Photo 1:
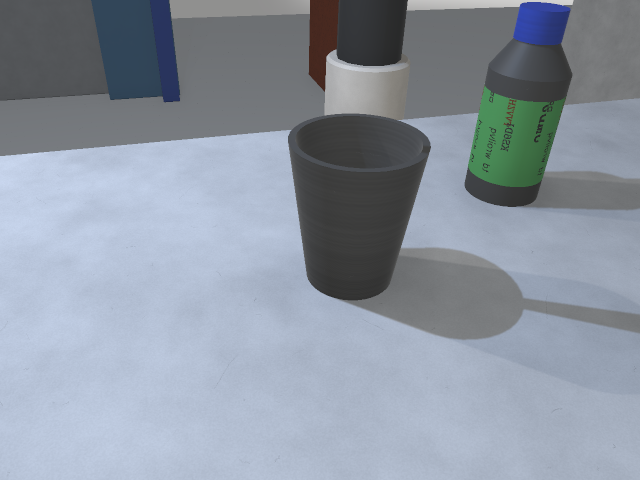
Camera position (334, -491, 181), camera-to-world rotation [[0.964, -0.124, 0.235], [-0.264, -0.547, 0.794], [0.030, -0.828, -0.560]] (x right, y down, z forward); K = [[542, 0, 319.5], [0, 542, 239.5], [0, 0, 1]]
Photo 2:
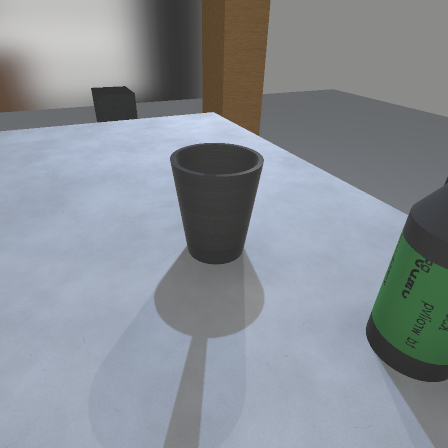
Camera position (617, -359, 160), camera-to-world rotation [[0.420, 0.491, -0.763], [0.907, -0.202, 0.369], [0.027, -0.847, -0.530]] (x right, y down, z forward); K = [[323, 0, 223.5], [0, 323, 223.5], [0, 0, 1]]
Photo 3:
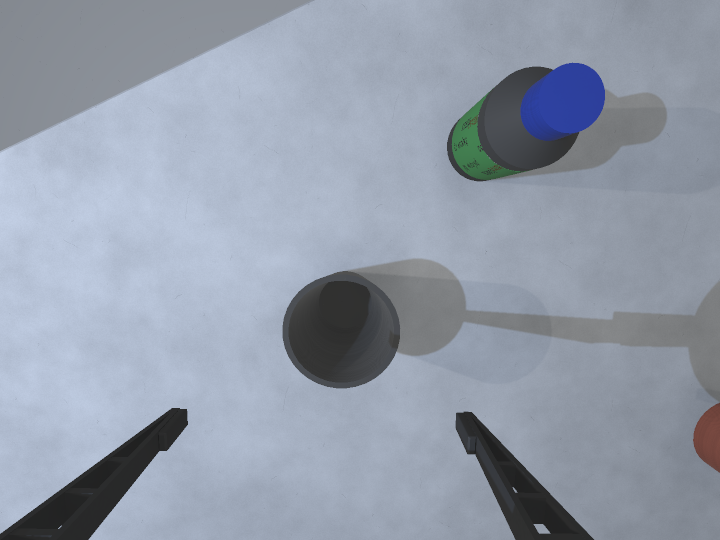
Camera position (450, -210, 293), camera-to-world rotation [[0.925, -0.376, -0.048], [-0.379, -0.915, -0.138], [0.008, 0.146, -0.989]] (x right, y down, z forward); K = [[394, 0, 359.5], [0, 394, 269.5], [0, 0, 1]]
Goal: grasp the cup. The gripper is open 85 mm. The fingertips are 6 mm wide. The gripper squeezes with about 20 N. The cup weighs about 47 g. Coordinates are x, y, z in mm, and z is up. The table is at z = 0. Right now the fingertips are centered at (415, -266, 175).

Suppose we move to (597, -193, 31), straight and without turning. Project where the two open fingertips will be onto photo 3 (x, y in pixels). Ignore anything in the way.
(494, 96) and (628, 99)

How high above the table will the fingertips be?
31 mm

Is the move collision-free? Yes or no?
No

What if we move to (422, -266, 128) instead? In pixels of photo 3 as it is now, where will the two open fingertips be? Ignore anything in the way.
(248, 354) and (443, 357)

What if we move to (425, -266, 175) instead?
(214, 406) and (482, 409)

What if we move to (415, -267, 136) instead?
(229, 371) and (433, 373)

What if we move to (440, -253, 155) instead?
(257, 331) and (492, 334)

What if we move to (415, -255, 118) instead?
(231, 332) and (416, 334)

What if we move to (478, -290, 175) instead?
(399, 410) and (664, 414)

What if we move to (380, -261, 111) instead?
(174, 366) and (351, 368)

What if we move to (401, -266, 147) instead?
(186, 392) and (403, 394)
